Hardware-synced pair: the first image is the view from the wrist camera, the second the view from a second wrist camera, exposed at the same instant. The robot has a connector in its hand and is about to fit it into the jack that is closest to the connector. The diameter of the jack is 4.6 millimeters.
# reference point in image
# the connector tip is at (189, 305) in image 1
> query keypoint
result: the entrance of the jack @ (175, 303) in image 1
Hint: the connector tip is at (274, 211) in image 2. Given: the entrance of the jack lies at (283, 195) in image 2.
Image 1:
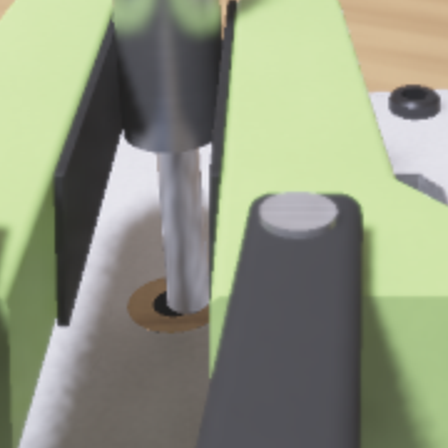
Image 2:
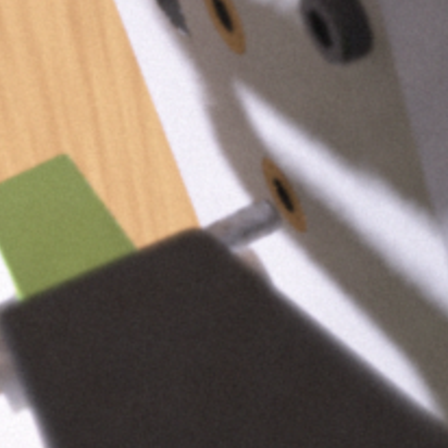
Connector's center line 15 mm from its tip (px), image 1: (178, 157)
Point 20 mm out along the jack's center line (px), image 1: (168, 110)
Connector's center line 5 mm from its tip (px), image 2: (230, 234)
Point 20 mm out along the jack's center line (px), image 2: (112, 273)
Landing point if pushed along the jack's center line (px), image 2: (299, 200)
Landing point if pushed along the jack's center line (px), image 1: (190, 331)
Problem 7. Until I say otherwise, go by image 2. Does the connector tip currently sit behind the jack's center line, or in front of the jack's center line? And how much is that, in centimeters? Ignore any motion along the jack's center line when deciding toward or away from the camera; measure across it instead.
0.5 cm in front
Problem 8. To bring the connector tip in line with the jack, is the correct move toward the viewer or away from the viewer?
Away
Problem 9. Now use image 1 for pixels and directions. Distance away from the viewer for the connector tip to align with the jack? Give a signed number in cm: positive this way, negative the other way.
0.5
